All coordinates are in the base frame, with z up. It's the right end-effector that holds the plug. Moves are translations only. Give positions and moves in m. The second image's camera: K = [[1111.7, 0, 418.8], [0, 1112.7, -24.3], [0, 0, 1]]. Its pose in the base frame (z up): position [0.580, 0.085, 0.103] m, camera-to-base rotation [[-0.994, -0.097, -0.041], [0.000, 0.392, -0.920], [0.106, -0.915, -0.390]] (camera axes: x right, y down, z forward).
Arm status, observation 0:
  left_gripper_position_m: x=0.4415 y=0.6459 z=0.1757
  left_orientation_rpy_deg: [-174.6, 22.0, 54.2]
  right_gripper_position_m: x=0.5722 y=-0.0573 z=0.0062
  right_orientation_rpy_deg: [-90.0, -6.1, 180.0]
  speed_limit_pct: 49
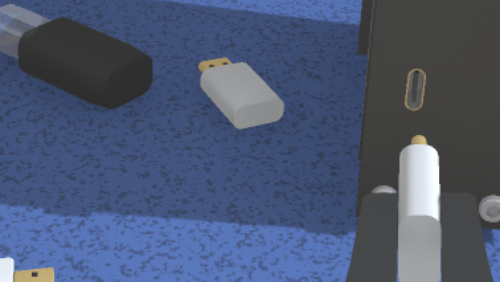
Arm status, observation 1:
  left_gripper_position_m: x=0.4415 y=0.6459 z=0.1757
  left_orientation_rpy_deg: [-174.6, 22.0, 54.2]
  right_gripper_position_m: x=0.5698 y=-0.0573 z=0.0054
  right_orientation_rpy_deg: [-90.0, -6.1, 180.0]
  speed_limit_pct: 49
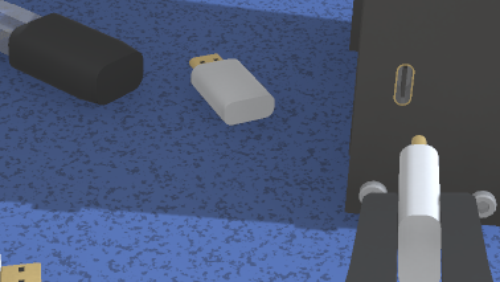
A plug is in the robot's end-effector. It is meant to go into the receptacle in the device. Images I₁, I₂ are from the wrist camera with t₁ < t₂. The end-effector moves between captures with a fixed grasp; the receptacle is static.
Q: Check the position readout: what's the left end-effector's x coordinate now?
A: 0.4415
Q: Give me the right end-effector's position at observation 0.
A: x=0.5722 y=-0.0573 z=0.0062
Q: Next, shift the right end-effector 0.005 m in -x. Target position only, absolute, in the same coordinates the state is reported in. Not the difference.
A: x=0.5648 y=-0.0573 z=0.0054
